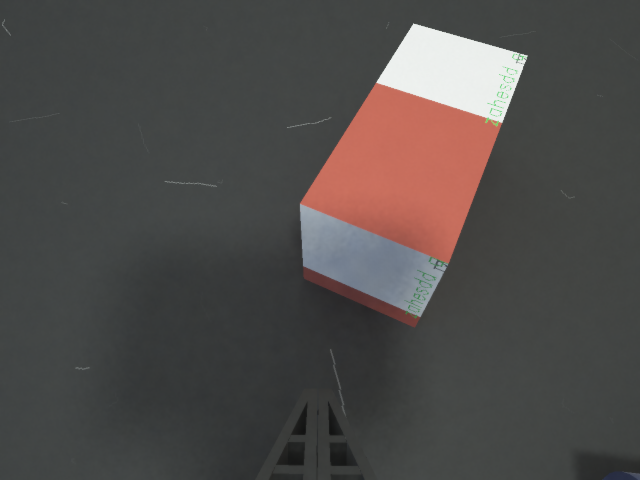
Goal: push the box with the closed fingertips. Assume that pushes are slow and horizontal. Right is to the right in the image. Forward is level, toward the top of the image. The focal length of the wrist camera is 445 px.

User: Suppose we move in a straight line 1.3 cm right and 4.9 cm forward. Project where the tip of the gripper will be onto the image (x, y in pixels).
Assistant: (367, 224)

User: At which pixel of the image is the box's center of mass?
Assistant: (414, 168)

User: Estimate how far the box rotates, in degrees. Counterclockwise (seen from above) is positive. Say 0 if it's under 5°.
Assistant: -8
